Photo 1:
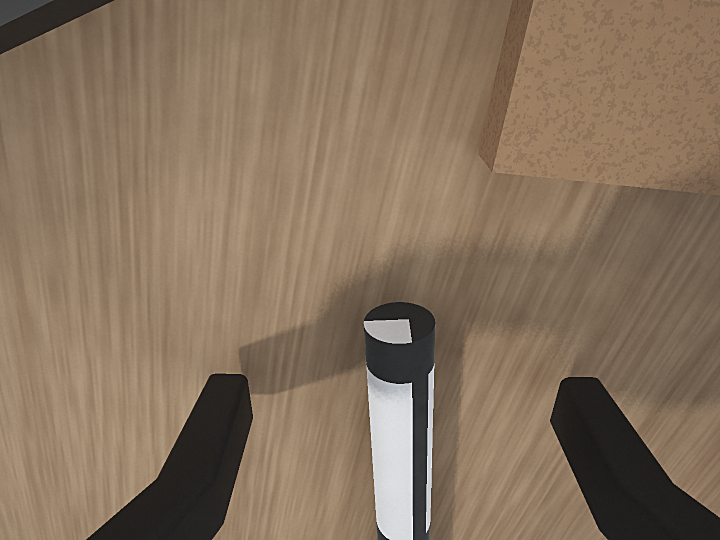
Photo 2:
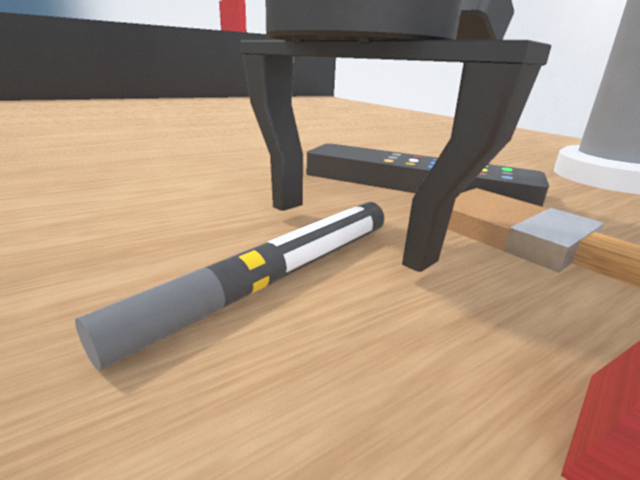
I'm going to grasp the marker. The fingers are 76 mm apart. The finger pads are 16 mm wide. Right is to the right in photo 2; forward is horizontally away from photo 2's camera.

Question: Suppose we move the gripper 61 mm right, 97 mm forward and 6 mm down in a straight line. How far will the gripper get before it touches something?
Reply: About 52 mm
